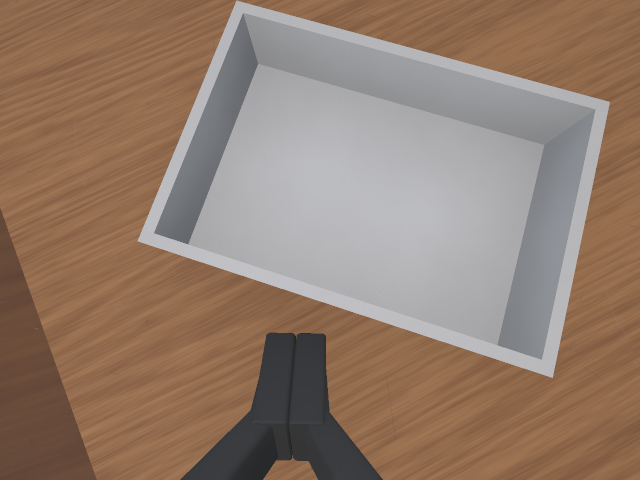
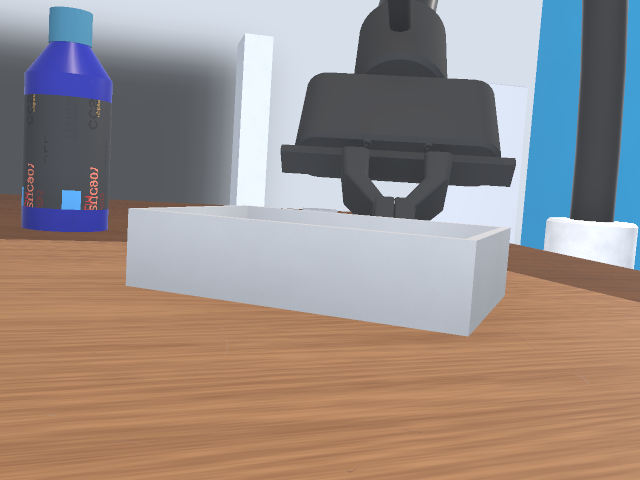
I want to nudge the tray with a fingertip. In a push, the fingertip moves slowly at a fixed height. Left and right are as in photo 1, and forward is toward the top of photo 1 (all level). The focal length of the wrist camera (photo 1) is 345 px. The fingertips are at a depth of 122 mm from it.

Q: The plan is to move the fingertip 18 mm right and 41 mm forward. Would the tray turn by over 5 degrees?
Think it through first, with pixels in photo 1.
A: The push goes from [297, 355] to [347, 239].
In photo 1, it goes mostly up.
The center of mass is at [370, 189].
The push's line passes through the center of mass.
Pushing up, through the center of mass, slides it with almost no turn.
Answer: No.

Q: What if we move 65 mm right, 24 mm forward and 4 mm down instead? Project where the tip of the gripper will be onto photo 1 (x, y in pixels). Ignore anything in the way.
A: [473, 286]

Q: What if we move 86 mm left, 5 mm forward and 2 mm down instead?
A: [64, 340]
